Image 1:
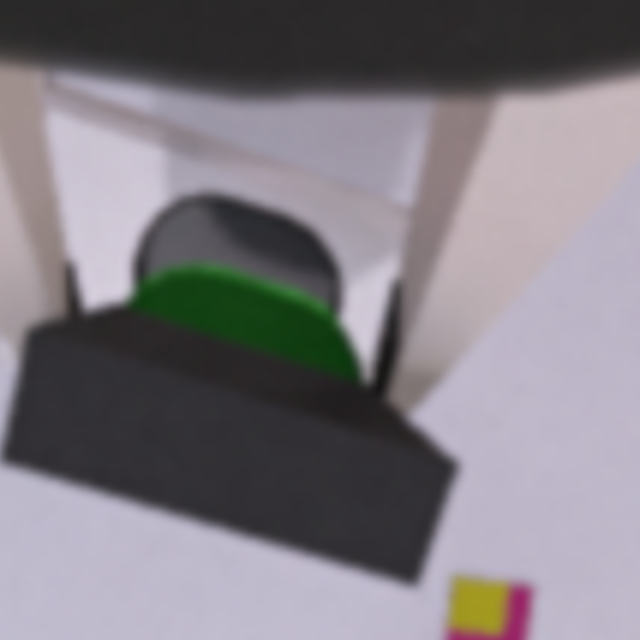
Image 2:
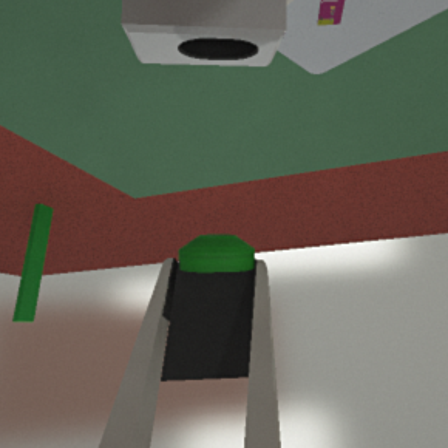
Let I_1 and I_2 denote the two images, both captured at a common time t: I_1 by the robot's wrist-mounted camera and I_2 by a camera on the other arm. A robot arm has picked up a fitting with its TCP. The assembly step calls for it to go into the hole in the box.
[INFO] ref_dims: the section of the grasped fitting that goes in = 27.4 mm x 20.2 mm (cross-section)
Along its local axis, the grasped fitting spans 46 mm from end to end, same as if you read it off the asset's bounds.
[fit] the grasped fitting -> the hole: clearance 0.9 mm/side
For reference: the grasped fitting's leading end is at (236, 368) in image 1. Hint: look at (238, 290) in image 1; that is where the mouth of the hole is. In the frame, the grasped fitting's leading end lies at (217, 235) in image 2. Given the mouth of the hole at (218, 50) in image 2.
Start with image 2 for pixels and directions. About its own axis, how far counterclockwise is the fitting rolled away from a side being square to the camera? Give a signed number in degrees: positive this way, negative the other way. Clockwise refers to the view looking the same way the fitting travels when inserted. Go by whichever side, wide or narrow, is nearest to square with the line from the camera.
-2
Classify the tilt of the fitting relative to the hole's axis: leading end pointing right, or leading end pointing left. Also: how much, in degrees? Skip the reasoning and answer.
0°
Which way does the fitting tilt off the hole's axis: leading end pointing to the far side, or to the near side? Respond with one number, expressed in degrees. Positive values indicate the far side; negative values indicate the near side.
0
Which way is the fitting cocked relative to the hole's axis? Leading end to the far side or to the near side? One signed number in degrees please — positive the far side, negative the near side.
0
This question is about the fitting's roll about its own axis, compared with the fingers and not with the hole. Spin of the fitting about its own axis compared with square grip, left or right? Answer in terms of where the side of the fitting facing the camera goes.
Right
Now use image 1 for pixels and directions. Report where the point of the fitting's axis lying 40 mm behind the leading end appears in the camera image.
(232, 448)
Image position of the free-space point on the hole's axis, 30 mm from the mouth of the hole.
(237, 320)
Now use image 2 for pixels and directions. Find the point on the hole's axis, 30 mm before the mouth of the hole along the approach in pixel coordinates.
(218, 127)
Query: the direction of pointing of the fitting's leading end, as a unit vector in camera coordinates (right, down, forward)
[0.00, -0.99, 0.14]
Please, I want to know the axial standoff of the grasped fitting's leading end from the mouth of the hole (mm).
69.6 mm
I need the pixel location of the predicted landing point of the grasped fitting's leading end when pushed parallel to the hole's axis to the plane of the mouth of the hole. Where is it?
(218, 49)
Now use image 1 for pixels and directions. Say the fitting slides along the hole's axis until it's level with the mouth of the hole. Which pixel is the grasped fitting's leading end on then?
(238, 284)
